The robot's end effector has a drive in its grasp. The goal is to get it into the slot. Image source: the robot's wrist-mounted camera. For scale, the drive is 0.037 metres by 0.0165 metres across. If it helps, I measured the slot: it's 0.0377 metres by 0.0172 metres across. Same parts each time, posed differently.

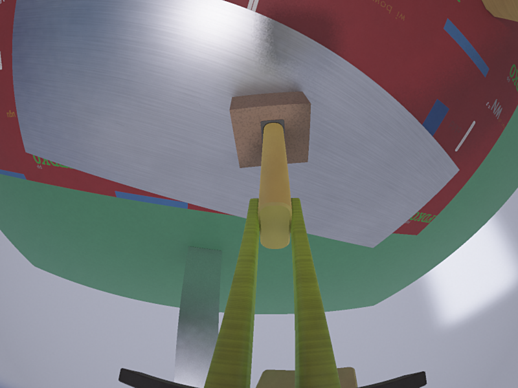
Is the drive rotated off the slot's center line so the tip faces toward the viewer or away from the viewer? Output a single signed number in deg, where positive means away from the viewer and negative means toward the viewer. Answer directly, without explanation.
5
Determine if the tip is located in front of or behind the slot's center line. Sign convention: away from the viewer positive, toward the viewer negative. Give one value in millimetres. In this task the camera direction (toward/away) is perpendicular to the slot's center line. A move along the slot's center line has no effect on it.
-0.3
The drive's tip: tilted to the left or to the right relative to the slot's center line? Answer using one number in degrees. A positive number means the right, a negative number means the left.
4
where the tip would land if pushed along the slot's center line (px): [273, 141]
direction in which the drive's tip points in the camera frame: [0.05, -0.67, 0.74]
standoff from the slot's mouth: 1.8 mm

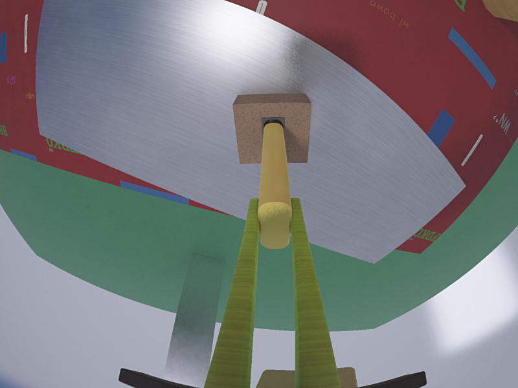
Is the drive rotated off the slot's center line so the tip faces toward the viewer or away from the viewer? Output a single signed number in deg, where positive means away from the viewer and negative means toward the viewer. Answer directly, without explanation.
0
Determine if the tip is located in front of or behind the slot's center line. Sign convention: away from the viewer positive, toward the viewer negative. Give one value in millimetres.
0.0
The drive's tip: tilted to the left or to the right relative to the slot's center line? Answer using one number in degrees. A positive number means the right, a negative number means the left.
0
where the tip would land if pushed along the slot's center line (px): [273, 138]
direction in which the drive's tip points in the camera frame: [0.05, -0.67, 0.74]
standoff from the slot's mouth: 6.8 mm

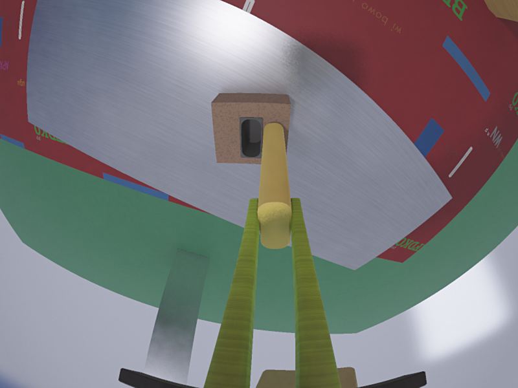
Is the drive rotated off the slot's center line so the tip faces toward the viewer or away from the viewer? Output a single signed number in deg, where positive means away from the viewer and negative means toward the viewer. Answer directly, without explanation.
0
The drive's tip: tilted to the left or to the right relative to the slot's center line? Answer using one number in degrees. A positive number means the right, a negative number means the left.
0
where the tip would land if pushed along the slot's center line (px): [274, 140]
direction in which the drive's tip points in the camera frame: [0.05, -0.67, 0.74]
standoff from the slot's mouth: 3.1 mm

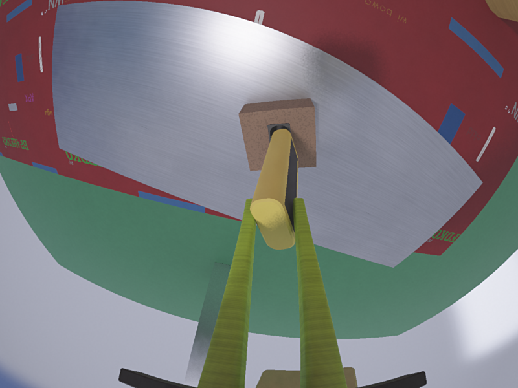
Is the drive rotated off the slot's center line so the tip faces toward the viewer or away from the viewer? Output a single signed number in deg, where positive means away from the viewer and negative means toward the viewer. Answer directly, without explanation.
2
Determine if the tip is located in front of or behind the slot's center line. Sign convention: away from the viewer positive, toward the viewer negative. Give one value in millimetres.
-0.8
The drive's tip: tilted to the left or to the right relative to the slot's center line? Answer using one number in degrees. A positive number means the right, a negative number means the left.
3
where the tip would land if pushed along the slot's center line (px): [285, 144]
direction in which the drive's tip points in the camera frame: [0.17, -0.61, 0.78]
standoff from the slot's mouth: 8.4 mm

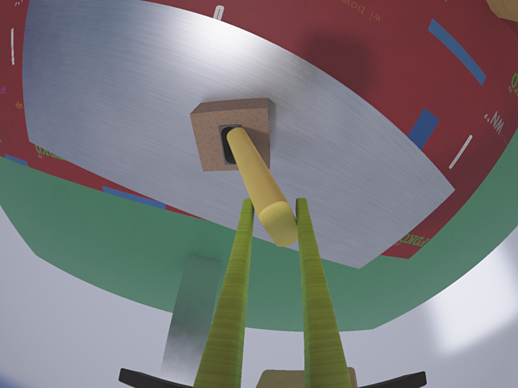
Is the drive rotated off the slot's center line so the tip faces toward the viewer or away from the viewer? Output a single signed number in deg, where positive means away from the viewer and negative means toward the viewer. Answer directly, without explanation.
7
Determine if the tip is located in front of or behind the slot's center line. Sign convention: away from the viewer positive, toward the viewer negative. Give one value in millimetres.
-4.7
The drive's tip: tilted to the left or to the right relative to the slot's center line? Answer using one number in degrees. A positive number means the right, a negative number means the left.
-17
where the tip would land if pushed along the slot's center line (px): [242, 143]
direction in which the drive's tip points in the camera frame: [-0.27, -0.62, 0.73]
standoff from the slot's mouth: 3.6 mm

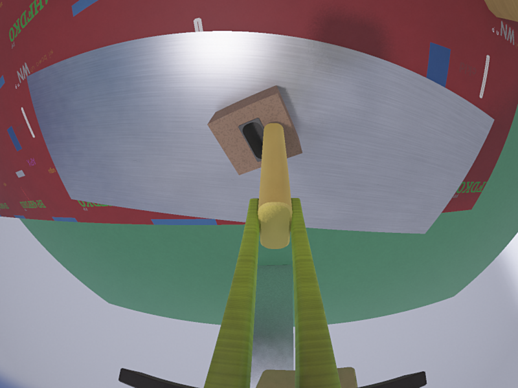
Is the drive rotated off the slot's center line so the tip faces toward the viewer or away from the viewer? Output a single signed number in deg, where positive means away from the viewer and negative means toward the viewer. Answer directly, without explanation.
0
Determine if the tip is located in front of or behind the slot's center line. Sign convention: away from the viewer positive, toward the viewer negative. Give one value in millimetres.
-1.2
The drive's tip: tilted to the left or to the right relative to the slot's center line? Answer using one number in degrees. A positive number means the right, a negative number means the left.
0
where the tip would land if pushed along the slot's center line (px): [273, 140]
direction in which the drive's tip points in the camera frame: [0.05, -0.67, 0.74]
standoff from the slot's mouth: 2.6 mm
